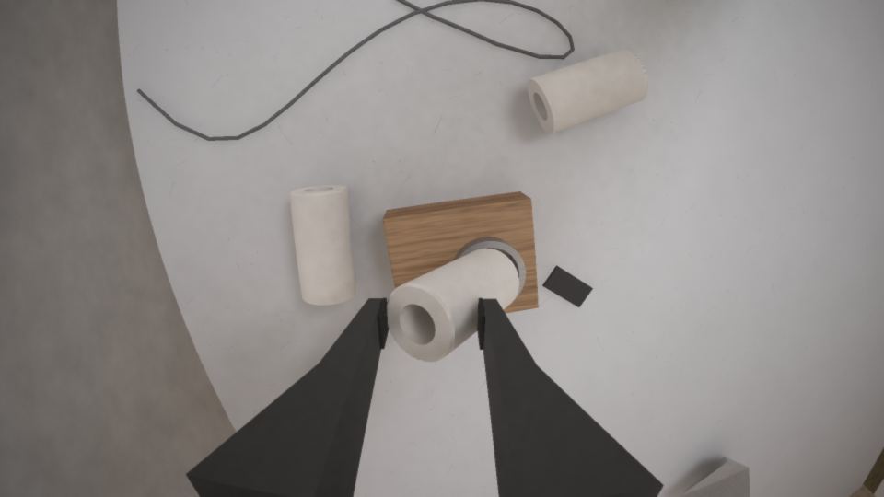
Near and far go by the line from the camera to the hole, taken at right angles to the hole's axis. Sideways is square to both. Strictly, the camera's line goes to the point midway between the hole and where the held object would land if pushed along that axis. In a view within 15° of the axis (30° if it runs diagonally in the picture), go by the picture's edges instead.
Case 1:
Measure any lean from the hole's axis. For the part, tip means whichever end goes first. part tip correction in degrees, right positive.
-31
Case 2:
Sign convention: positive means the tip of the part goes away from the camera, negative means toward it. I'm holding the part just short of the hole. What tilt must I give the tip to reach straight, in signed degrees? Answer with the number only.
-18
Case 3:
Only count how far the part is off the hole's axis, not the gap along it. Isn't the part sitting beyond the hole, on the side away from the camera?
No
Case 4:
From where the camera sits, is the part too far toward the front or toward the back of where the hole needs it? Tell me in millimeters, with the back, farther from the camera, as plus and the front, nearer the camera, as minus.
-3.5 mm
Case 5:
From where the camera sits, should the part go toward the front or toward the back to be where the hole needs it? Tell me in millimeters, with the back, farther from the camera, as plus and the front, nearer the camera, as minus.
+3.5 mm
